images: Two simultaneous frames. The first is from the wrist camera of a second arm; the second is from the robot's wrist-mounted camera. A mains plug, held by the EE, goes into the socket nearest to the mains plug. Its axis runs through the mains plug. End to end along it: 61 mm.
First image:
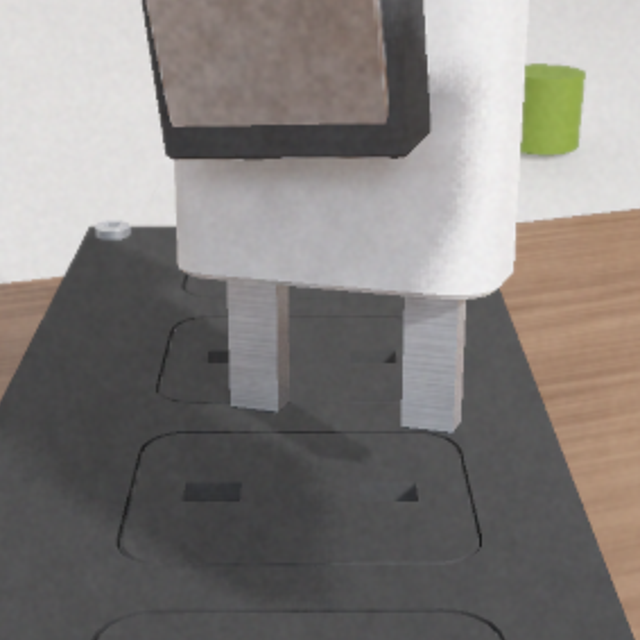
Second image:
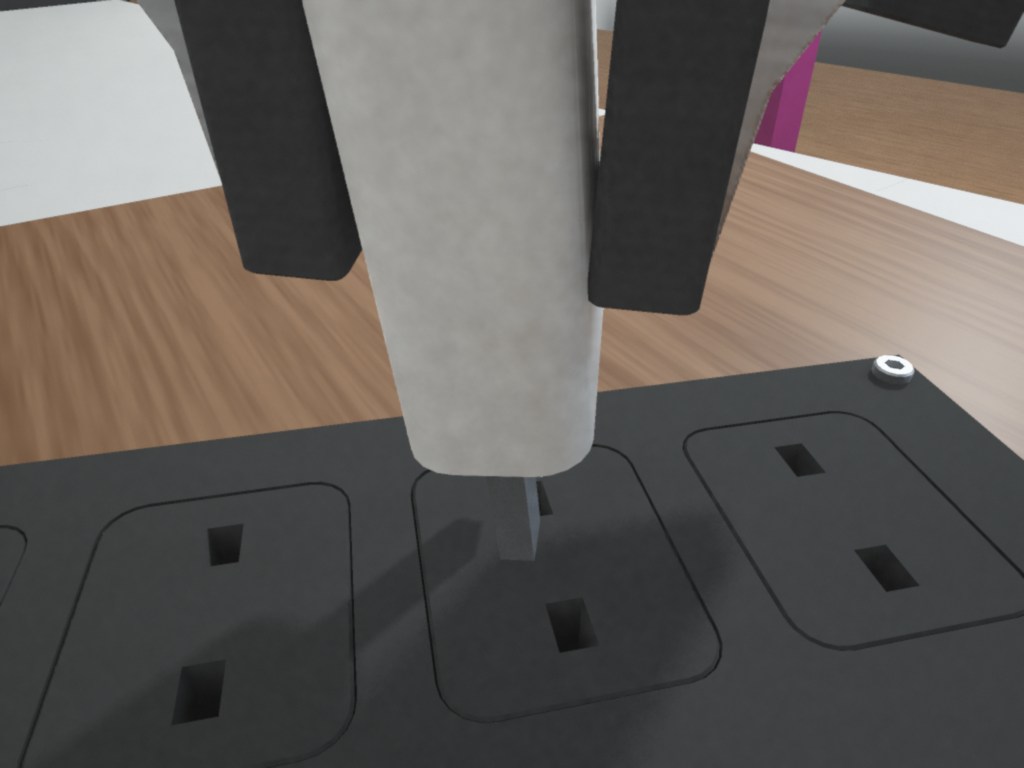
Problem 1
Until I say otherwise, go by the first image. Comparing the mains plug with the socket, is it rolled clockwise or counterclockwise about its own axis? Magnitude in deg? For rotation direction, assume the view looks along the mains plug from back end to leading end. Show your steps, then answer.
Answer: Across its leading end, its midline runs from [236, 404] to [456, 430]
Matched to the socket, that would run from [228, 417] to [459, 417]
So it's rolled about 20° clockwise
Answer: Clockwise, 20 deg

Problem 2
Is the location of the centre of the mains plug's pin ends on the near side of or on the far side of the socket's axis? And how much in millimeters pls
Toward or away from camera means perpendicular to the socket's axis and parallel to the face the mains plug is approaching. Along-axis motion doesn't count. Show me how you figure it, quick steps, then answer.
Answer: The first image: leading end at [343, 417], socket at [300, 491]
The second image: leading end at [531, 477], socket at [549, 556]
Let g be the gap along the axis, d the offset away from the first image's camera, and s the offset to the right in the first image
s ≈ 5.3 mm
In the first image it looks 9.0 mm out along the axis: 0.88 g + 0.48 d - 0.01 s = 9.0
In the second image it looks -2.8 mm across the axis (right is positive): -0.96 d - 0.26 s = -2.8
Solving: g = 9.5 mm, d = 1.5 mm
Answer: Far side, 1.5 mm

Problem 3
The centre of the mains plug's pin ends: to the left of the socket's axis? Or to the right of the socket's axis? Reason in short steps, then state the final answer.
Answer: Leading end at [343, 417], socket at [300, 491]
Gap along the axis ≈ 9.6 mm
Pushed straight in, it lands at [343, 486]
Its miss has a component of 42.5 px right
Scale that way ≈ 7.98 px/mm
Offset = 42.5 / 7.98 = 5.3 mm
Answer: Right

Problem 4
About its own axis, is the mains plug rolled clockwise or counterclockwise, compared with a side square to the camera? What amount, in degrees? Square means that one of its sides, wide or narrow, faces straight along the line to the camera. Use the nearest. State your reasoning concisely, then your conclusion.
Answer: Across its leading end, its midline runs from [236, 404] to [456, 430]
Square to the camera, that would run from [228, 416] to [459, 418]
So it's rolled about 18° clockwise
Answer: Clockwise, 18 deg

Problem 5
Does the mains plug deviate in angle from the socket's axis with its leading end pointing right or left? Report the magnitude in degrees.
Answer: 0 deg

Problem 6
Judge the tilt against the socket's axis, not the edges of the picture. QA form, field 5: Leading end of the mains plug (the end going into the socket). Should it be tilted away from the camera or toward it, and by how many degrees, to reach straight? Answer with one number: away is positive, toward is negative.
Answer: 6°

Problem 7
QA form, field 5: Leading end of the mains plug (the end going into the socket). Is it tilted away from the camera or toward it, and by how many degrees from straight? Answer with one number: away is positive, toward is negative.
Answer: -6°

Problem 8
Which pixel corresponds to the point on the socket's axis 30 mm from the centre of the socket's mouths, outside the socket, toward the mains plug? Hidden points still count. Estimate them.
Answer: [299, 260]

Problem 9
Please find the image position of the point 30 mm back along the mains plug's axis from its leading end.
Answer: [345, 167]

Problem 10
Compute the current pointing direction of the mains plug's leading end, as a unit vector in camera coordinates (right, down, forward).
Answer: [0.00, 0.93, 0.38]

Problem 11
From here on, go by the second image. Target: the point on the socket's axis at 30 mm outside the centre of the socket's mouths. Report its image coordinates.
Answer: [557, 370]

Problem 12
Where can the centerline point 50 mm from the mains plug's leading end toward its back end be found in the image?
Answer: [486, 79]

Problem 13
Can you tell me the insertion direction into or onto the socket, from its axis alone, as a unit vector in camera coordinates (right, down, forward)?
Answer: [0.00, 0.82, 0.58]

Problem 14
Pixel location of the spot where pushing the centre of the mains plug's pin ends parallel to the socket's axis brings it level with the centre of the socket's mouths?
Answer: [530, 528]

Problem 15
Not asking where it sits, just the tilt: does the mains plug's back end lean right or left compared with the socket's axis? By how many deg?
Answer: Left, 6 deg

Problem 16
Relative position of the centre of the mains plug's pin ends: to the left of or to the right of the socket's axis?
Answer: Left
